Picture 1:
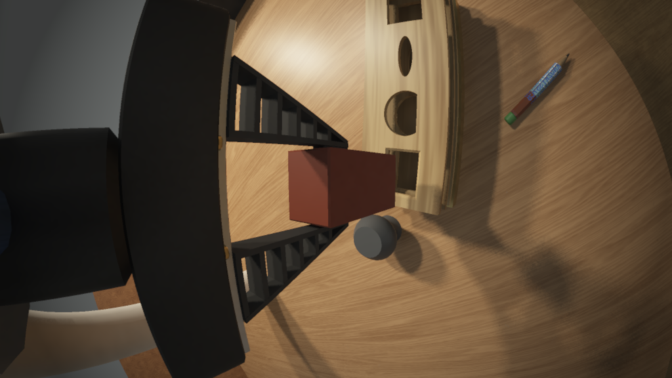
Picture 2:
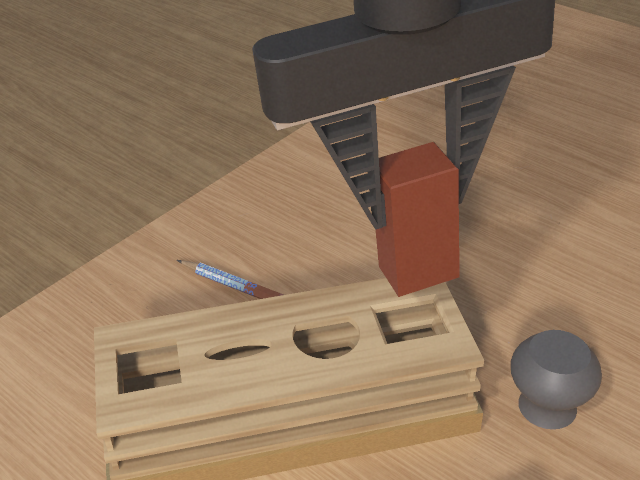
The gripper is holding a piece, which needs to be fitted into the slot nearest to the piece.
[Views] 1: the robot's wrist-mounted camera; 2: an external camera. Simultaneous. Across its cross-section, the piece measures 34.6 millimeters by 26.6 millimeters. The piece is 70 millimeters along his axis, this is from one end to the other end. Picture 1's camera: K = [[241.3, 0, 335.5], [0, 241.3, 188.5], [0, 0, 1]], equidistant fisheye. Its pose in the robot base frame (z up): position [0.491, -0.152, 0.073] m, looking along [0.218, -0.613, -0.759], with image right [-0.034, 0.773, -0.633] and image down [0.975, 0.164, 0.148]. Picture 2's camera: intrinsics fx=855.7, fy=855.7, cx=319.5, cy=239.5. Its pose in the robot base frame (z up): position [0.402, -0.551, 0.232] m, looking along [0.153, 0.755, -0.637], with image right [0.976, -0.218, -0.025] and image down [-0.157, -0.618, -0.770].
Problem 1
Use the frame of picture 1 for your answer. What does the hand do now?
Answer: Swing the piece's tail end 4° toward the bottom of the picture and 3° further from the camera, pivoting on its tip. Turn it 7° clockwise, as seen from its tail end. Shift the piece 1.5 mm toward the top of the picture and 2.0 mm nearer to the camera. Then push it straight in.
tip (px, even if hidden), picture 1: (378, 180)
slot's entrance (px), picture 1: (400, 173)
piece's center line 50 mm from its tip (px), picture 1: (333, 184)
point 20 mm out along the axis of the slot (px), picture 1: (389, 175)
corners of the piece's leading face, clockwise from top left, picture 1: (362, 157), (394, 156), (394, 205), (362, 202)
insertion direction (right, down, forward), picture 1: [0.63, -0.15, 0.76]
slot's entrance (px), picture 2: (411, 318)
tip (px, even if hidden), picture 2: (418, 273)
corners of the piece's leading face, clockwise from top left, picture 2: (380, 268), (436, 250), (457, 277), (399, 296)
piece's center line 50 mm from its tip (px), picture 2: (414, 197)
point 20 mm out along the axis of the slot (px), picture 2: (412, 292)
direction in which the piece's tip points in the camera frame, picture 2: [0.11, 0.77, 0.63]
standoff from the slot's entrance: 34.7 mm
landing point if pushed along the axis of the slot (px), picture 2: (415, 319)
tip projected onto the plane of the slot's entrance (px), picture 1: (399, 175)
